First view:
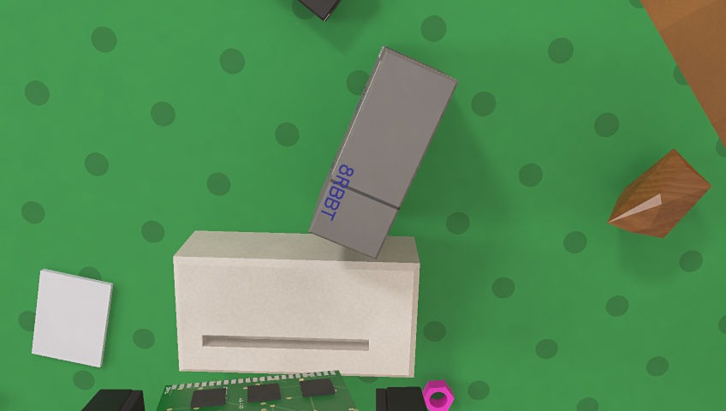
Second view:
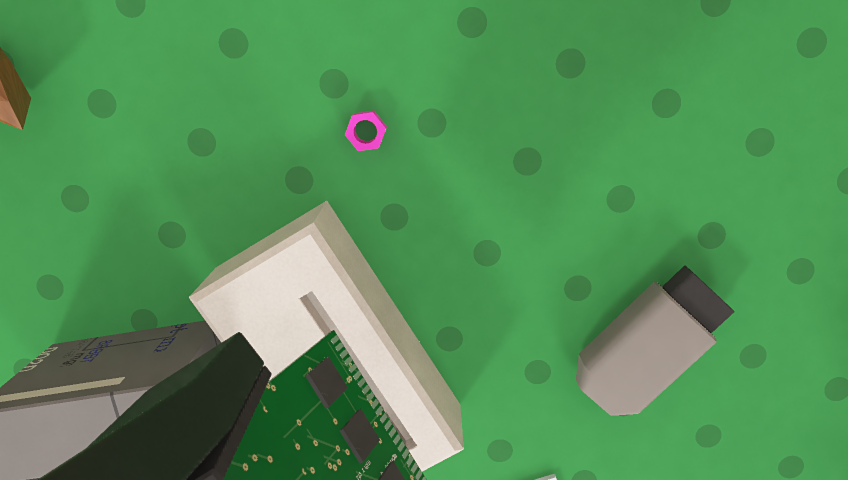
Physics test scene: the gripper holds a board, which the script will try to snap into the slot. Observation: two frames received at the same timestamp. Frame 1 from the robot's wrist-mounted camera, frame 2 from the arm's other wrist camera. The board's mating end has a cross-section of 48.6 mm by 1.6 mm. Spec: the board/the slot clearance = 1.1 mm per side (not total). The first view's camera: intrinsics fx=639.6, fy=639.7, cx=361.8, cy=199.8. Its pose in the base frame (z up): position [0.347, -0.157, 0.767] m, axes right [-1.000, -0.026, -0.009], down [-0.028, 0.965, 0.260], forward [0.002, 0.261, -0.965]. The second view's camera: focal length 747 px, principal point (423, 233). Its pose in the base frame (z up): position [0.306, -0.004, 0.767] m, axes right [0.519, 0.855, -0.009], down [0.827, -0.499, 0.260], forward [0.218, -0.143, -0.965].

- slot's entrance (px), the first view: (285, 343)
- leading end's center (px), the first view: (254, 380)
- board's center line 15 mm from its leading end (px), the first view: (255, 398)
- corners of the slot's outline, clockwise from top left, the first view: (202, 335), (369, 340), (368, 351), (202, 346)
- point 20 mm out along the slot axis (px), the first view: (276, 378)
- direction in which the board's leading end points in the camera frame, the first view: [-0.18, -0.04, 0.98]
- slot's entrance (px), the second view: (359, 374)
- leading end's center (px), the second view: (384, 416)
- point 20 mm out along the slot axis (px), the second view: (352, 412)
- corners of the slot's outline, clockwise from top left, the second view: (299, 298), (311, 291), (417, 446), (405, 452)
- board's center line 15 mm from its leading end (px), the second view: (361, 446)
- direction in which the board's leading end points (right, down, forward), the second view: [0.30, -0.21, 0.93]
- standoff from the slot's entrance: 14.6 mm
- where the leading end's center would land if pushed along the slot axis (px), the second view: (388, 388)
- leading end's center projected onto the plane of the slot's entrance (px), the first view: (262, 354)

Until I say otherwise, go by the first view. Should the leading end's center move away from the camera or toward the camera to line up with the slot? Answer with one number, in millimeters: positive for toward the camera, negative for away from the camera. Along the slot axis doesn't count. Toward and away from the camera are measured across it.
5.8

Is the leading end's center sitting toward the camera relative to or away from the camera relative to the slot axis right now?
away

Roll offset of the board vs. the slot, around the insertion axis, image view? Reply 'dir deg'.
ccw 2

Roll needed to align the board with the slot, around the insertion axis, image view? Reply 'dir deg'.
cw 2

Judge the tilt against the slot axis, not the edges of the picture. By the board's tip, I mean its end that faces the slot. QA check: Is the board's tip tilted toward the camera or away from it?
The tip is tilted 16° away from the camera.

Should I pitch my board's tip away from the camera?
No.

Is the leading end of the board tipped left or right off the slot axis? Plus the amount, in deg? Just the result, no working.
7° left

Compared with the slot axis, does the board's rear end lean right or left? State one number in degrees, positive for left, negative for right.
-7

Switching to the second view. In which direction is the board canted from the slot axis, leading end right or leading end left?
right
